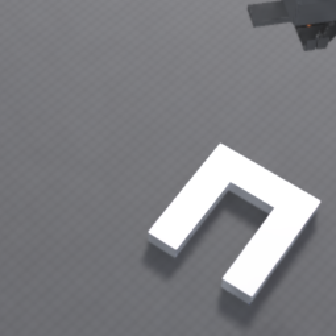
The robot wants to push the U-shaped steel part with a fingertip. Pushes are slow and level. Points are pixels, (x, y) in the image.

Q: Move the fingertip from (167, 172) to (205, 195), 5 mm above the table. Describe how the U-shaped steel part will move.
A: It slides along with almost no turn.
